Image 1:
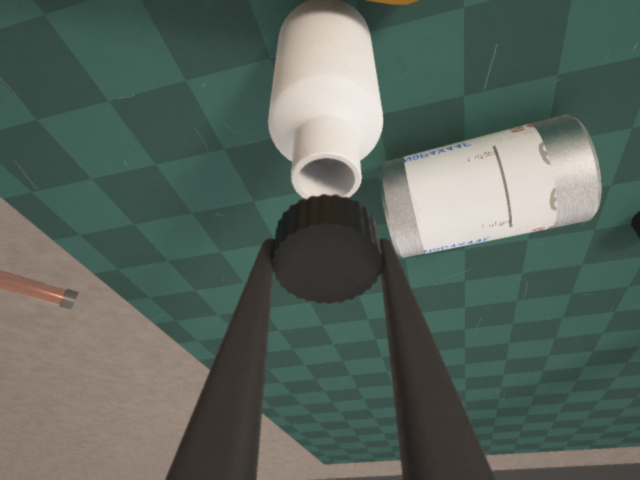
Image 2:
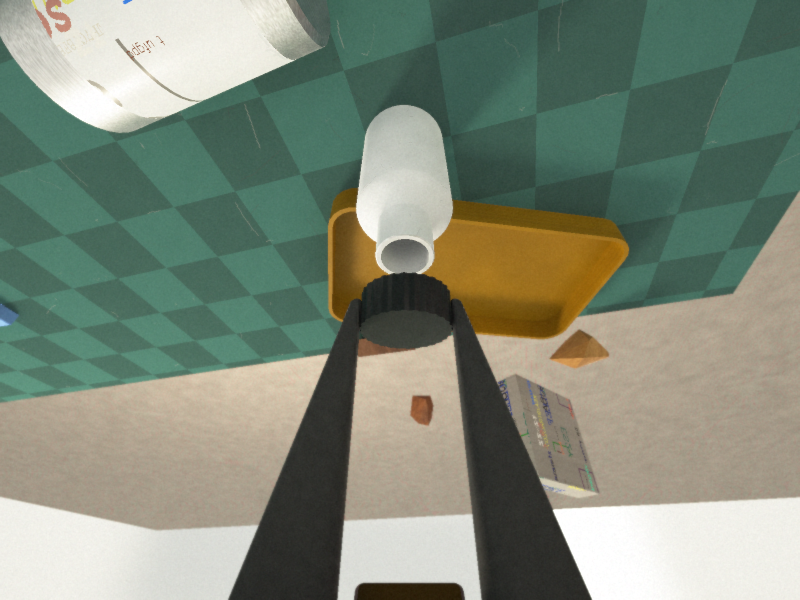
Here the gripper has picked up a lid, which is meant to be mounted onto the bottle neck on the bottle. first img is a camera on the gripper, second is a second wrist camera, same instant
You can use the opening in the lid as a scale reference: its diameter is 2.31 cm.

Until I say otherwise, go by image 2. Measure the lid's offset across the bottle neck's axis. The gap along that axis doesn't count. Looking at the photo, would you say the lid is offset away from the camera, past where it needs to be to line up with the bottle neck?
No

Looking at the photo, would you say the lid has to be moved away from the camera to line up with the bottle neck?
Yes

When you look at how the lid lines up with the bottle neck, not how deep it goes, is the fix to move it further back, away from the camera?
Yes

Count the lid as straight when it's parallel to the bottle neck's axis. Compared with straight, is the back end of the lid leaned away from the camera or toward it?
Away from the camera

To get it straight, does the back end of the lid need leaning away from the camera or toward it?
Toward the camera

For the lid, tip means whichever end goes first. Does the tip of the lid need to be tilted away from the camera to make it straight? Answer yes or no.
yes
